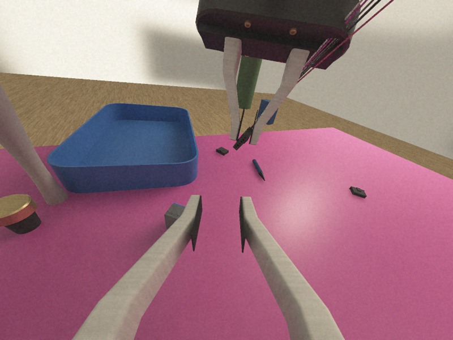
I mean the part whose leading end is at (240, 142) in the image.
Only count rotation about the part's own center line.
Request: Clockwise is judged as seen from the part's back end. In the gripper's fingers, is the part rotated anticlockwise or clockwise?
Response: Anticlockwise
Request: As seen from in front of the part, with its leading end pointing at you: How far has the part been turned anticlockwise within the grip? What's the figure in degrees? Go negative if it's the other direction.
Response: -28
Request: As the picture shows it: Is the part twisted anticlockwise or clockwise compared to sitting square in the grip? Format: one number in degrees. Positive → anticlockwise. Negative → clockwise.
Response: -28
